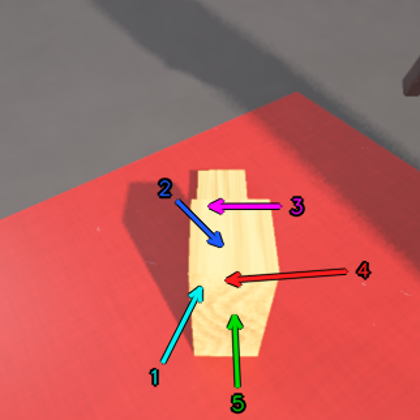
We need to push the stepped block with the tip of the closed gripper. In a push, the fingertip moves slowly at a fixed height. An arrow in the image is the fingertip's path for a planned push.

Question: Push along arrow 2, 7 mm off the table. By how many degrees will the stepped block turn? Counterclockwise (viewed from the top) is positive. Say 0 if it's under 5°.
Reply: -26
